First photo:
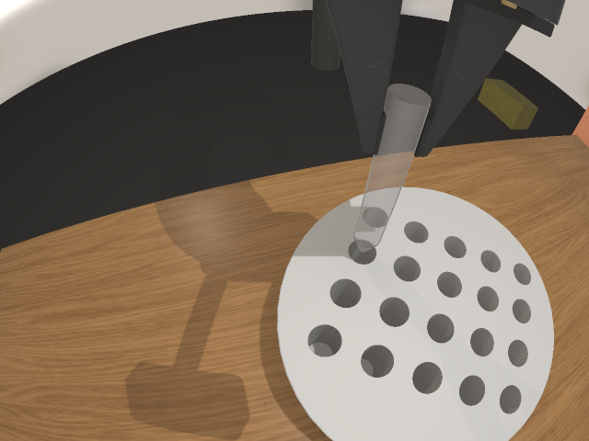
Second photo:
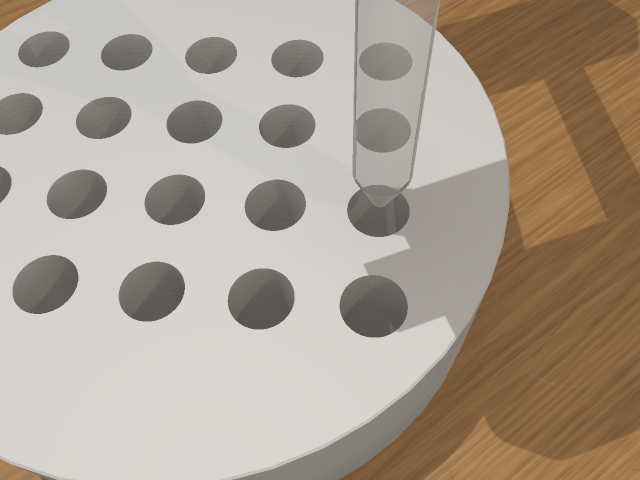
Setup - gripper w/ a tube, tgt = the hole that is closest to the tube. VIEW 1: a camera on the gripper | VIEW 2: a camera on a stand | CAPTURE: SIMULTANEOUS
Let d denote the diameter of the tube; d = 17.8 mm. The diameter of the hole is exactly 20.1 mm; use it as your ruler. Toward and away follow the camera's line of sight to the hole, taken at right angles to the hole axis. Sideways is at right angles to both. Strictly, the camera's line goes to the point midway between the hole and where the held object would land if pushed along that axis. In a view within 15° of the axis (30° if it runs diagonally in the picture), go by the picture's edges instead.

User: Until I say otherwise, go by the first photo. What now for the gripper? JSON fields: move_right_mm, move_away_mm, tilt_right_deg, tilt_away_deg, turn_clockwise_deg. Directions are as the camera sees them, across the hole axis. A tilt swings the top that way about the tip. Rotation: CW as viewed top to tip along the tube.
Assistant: {"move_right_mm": 0.3, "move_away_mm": 0.7, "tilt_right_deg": 0, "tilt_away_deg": 0, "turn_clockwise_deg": 0}
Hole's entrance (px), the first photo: (362, 251)
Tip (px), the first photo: (362, 249)
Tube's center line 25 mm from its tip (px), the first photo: (370, 227)
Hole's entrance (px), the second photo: (378, 210)
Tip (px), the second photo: (379, 201)
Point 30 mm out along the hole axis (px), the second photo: (382, 152)
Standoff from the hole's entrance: 4 mm
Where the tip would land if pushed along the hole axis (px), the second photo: (379, 208)
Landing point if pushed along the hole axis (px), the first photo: (361, 252)
